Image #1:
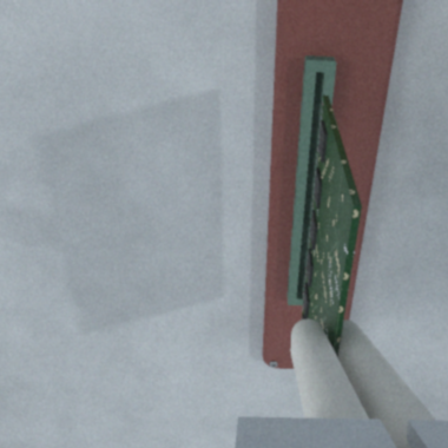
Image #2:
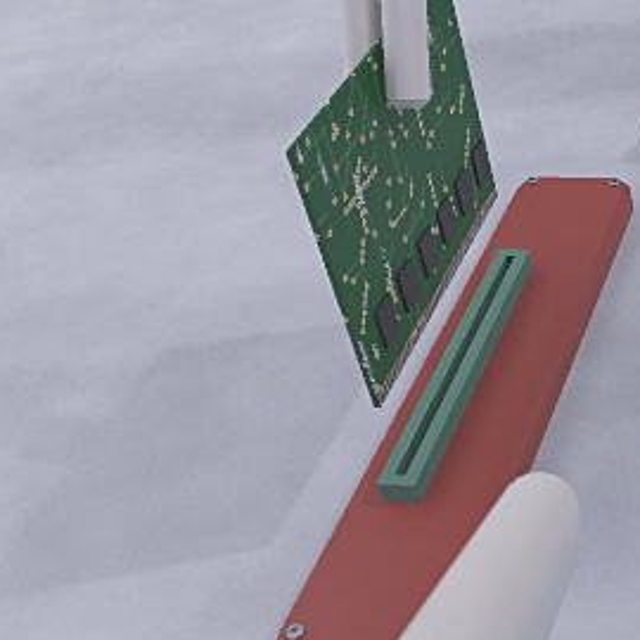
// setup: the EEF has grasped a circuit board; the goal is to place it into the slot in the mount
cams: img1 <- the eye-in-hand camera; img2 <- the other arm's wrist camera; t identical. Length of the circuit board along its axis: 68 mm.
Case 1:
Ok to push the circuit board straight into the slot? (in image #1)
Yes. It's lined up and straight, so guide it straight in.
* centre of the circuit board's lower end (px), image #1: [311, 231]
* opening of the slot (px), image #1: [308, 201]
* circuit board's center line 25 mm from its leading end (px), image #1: [317, 274]
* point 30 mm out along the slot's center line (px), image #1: [313, 244]
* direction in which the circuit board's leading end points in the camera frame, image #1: [-0.02, -0.59, 0.81]
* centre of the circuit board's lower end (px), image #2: [442, 291]
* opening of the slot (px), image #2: [460, 354]
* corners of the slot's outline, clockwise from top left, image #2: [504, 258], [513, 258], [407, 471], [396, 471]
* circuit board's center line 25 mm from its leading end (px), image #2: [419, 209]
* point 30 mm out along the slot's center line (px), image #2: [435, 262]
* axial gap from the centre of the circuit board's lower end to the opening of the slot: 21 mm
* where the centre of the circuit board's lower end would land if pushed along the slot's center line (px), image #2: [460, 355]
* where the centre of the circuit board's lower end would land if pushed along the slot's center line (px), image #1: [308, 202]
